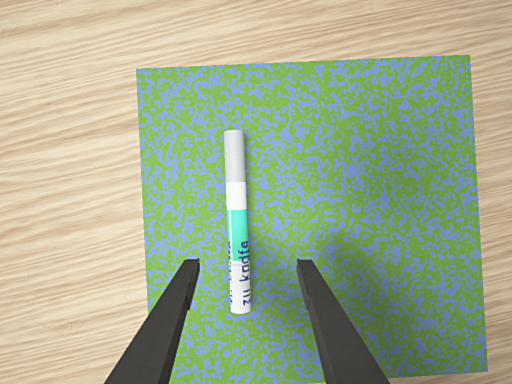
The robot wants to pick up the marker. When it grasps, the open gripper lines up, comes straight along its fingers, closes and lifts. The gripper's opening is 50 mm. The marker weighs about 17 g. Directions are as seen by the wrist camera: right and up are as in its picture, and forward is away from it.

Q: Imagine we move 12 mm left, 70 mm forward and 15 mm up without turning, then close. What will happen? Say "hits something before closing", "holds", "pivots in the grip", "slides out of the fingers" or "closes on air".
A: closes on air
